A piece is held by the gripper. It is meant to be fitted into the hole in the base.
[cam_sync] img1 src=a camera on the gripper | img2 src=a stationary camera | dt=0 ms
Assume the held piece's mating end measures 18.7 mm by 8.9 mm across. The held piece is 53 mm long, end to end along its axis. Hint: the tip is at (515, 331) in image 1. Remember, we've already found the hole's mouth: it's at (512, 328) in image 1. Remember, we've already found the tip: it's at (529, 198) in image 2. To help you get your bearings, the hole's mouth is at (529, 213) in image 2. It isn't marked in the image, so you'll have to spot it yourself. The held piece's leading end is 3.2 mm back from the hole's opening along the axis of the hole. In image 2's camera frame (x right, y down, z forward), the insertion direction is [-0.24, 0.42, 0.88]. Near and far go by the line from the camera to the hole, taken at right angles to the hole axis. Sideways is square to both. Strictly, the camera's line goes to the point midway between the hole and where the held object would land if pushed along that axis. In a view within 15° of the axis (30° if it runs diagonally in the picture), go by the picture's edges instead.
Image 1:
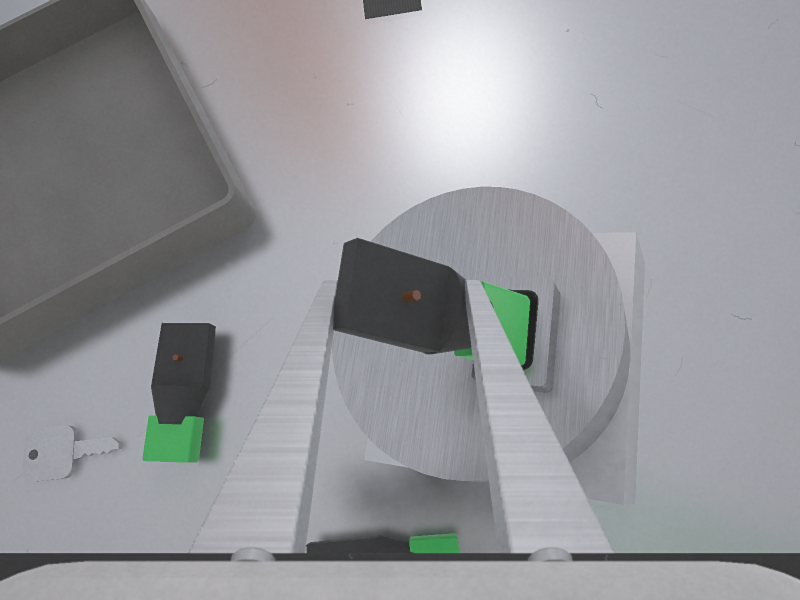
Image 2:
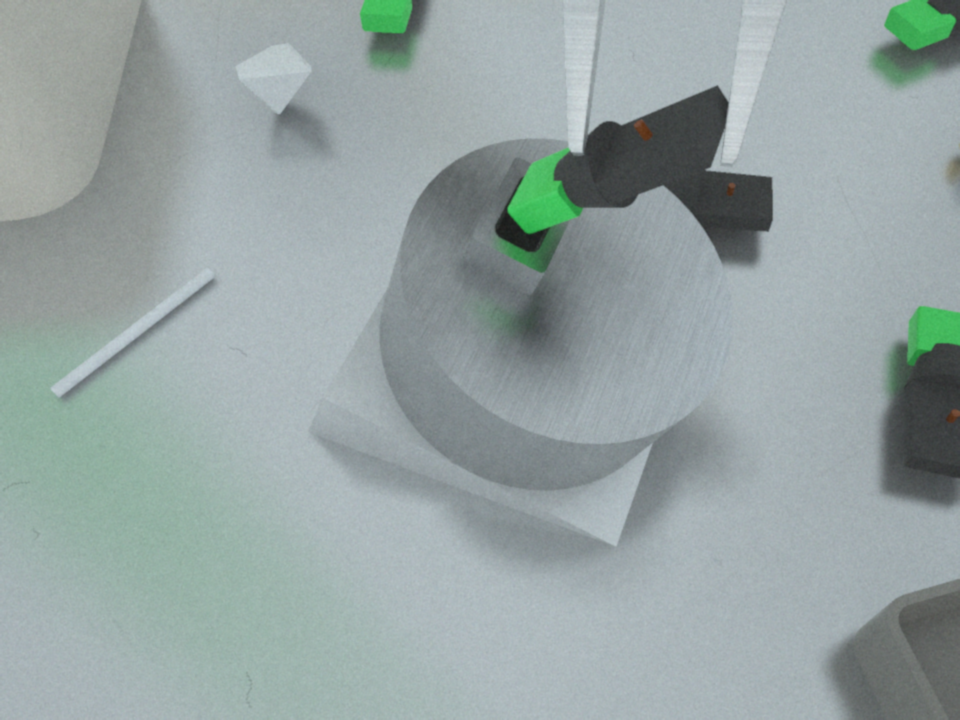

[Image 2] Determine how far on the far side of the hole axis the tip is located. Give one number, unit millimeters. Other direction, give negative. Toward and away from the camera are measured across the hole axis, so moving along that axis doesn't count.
2
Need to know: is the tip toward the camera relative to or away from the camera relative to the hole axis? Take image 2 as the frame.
Away
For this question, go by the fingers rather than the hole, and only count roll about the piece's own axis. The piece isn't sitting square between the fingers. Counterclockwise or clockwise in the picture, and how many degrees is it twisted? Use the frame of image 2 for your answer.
Clockwise, 13°
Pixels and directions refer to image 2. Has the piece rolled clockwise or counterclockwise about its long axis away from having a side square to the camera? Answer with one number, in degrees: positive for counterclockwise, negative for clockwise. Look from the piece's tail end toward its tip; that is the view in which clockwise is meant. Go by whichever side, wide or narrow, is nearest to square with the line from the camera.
30
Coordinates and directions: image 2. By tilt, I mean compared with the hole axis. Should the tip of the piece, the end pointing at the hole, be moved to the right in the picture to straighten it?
Yes
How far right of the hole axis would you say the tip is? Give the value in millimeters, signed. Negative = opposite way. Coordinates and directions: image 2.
-2
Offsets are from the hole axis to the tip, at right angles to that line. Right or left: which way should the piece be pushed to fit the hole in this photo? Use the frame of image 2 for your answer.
It should be pushed to the right.
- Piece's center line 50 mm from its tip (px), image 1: (354, 286)
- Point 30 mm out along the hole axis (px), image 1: (483, 296)
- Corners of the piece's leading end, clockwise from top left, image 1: (507, 301), (530, 297), (524, 364), (501, 365)
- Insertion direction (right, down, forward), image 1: [0.39, 0.30, 0.87]
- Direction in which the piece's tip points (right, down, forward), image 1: [0.81, 0.23, 0.53]
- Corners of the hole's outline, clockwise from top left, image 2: (524, 174), (564, 194), (534, 254), (493, 232)
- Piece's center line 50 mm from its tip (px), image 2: (703, 129)
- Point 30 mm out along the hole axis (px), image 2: (568, 136)
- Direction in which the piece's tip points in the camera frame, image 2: [-0.68, 0.15, 0.72]
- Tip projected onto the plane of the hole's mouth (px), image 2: (526, 205)
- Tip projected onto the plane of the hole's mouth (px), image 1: (518, 334)
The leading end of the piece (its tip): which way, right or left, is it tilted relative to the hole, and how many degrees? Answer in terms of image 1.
Right, 31°
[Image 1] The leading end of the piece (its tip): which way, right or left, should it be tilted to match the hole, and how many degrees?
Left, 31°
